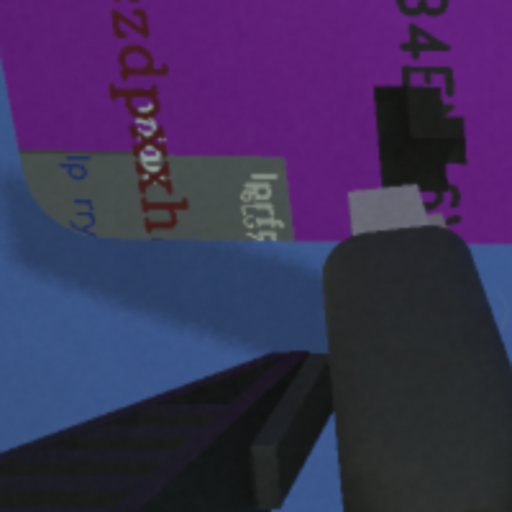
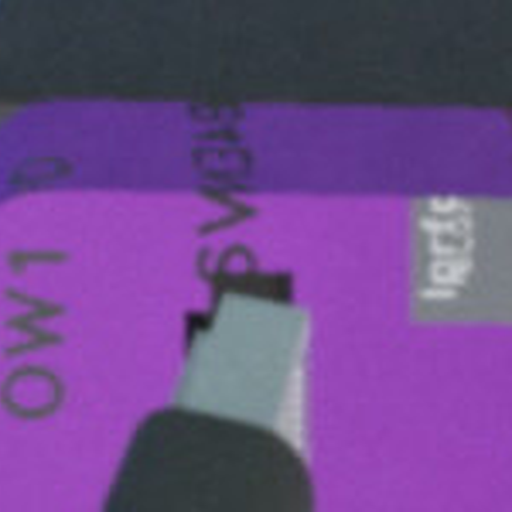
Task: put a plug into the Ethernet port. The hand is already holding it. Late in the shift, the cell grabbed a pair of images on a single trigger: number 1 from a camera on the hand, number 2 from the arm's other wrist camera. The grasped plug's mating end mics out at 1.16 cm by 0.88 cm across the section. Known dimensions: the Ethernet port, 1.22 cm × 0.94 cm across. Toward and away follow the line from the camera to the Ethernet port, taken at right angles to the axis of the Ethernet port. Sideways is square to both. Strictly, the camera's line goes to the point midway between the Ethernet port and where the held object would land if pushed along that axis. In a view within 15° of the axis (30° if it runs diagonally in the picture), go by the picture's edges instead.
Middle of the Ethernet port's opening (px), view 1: (411,139)
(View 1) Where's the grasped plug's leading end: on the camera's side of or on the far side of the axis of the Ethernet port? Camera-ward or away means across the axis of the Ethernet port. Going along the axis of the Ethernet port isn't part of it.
Far side
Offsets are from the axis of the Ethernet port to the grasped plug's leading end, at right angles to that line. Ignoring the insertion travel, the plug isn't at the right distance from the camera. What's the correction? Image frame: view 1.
Bring it closer to the camera.
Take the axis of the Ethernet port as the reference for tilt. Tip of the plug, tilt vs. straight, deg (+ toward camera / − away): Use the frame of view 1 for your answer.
-12°
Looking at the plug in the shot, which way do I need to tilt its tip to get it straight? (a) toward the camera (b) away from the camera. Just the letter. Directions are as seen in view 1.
a
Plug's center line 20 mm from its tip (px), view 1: (406,330)
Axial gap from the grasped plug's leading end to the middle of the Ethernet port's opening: 13.3 mm
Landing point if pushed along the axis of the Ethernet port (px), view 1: (414,185)
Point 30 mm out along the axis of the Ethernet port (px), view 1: (339,274)
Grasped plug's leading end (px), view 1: (387,242)
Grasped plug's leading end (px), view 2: (267,376)
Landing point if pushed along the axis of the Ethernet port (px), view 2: (251,279)
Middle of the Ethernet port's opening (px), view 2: (251,346)
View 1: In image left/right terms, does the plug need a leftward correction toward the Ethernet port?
Yes
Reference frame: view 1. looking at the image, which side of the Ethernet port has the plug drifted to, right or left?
right
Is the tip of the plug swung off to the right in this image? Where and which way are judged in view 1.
No.
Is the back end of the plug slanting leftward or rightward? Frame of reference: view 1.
It slants rightward.
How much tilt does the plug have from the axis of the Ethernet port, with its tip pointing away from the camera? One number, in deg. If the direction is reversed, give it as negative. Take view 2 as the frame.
-1
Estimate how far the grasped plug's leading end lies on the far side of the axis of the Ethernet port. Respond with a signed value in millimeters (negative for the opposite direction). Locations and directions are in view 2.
-5.3
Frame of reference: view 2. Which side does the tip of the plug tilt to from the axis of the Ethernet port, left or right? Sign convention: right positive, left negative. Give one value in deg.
18
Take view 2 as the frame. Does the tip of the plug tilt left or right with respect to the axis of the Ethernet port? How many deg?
18 degrees right
